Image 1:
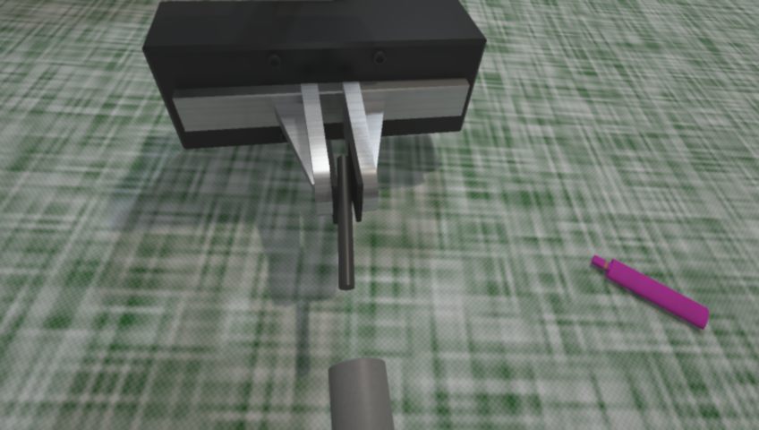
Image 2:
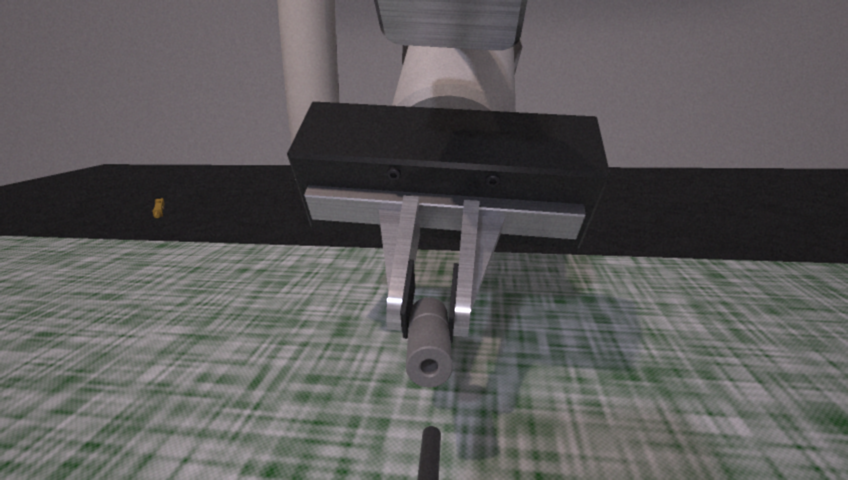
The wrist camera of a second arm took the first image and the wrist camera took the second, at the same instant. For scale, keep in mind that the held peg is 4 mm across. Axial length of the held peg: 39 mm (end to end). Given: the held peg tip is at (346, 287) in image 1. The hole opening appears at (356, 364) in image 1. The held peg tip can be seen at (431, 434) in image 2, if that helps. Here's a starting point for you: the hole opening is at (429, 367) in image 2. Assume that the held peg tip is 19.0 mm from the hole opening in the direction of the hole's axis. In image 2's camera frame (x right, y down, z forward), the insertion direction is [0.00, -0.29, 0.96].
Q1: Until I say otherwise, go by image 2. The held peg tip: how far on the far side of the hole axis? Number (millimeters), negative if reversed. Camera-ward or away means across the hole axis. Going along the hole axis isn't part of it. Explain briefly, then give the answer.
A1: Image 2: leading end at (431, 434), hole at (429, 367)
Image 1: leading end at (346, 287), hole at (356, 364)
Let g be the gap along the axis, d the offset away from image 2's camera, and s the offset to the right in image 2
s ≈ 0.3 mm
In image 2 it looks 13.6 mm out along the axis: 0.55 g + 0.84 d = 13.6
In image 1 it looks 17.8 mm out along the axis: 0.98 g - 0.21 d + 0.01 s = 17.8
Solving: g = 19.0 mm, d = 3.8 mm
=> 3.8
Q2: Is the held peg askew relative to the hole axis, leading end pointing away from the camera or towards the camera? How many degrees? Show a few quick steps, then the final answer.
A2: Leading end at (431, 434)
10 mm back along its center line: (428, 468)
If it were straight, that would be at (432, 471)
The difference has a component of 2.6 px towards the camera
At about 4.18 px/mm, that's 2.6 / 4.18 = 0.6 mm
Its back end leans asin(0.6 / 10) = 3° that way, so its leading end points away from the camera
=> 3° away
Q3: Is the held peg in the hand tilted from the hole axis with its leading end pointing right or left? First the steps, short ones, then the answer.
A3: Leading end at (431, 434)
10 mm back along its center line: (428, 468)
If it were straight, that would be at (432, 471)
The difference has a component of 3.4 px left
At about 5.19 px/mm, that's 3.4 / 5.19 = 0.7 mm
Its back end leans asin(0.7 / 10) = 4° that way, so its leading end points right
=> Right
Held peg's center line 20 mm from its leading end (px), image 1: (345, 216)
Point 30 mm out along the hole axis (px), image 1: (344, 240)
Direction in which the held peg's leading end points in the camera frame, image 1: [0.06, 0.87, -0.50]
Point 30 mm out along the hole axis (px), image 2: (430, 459)
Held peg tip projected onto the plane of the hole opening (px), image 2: (430, 381)
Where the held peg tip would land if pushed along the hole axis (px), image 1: (354, 369)
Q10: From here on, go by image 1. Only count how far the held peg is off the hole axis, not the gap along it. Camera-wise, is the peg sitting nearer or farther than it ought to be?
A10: farther
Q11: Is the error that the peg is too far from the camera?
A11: Yes
